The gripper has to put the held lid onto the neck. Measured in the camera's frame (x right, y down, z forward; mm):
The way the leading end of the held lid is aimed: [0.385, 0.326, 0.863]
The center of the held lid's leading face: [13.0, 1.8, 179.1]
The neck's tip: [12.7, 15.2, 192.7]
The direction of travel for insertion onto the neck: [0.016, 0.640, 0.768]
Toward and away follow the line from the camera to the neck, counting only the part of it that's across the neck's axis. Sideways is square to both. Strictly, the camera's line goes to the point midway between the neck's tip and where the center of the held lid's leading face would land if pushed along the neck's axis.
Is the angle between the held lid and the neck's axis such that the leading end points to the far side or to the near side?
Far side

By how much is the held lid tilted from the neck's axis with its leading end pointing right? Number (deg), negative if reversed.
+20

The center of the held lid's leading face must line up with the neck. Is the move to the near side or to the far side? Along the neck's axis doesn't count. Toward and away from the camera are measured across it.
Near side
